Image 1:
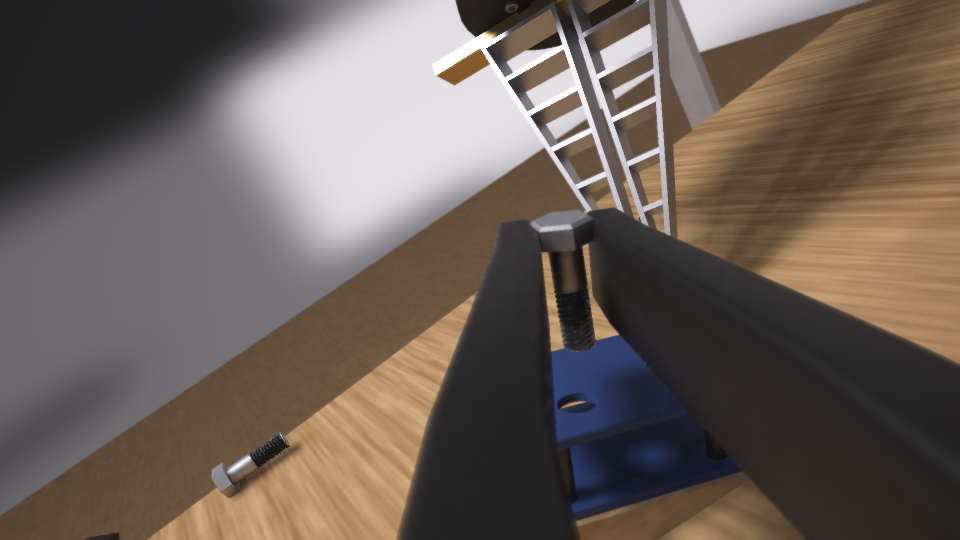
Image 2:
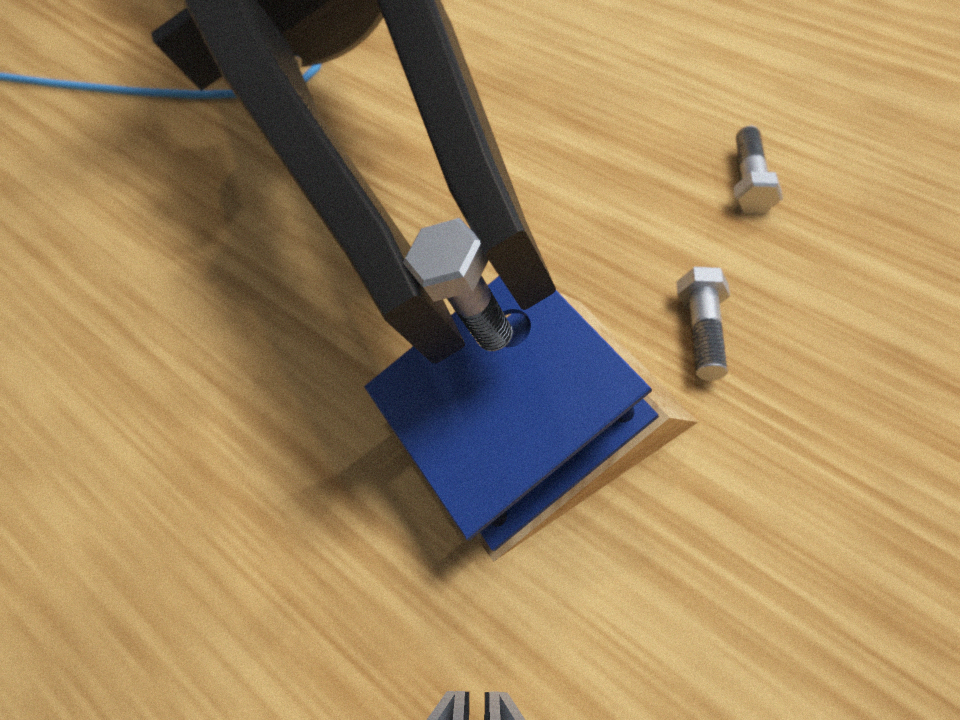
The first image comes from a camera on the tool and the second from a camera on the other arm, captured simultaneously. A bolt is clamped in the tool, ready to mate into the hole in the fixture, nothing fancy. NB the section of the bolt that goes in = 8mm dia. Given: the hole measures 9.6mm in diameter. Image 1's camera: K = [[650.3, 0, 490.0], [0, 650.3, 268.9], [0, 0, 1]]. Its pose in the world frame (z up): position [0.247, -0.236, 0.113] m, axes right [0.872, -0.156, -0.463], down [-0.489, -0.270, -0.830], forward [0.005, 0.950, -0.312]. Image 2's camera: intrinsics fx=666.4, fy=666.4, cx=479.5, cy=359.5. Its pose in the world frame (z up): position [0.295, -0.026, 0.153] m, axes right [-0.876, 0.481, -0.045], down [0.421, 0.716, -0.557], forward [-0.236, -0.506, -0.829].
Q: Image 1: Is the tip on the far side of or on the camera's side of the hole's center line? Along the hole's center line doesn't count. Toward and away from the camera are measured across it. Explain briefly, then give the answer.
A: Image 1: tip at (579, 344), hole at (577, 402)
Image 2: tip at (495, 335), hole at (510, 327)
Let g be the gap along the axis, d the offset away from image 1's camera, and s the offset to the right in image 1
s ≈ 2.3 mm
In image 1 it looks 13.2 mm out along the axis: 0.88 g + 0.47 d = 13.2
In image 2 it looks 0.4 mm out along the axis: 0.49 g - 0.85 d + 0.16 s = 0.4
Solving: g = 11.5 mm, d = 6.6 mm
Answer: far side
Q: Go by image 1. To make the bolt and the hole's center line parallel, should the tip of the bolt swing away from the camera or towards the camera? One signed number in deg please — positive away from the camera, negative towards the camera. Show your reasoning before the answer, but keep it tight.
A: If it were straight, the bolt would be seen about 67° from end-on
It's seen about 63° from end-on
Its back end leans 67 - 63 = 4° towards the camera, so its tip points away from the camera
Answer: -4
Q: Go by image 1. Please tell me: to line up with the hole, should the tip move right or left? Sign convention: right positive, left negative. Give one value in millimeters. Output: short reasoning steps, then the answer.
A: Tip at (579, 344), hole at (577, 402)
Gap along the axis ≈ 11.5 mm
Pushed straight in, it lands at (585, 388)
Its miss has a component of 10.0 px right
Scale that way ≈ 4.27 px/mm
Offset = 10.0 / 4.27 = 2.3 mm
Answer: -2.3
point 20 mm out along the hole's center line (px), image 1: (566, 322)
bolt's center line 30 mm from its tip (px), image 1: (561, 224)
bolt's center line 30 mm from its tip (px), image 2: (442, 253)
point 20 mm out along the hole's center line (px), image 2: (483, 286)
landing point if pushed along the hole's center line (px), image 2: (510, 356)
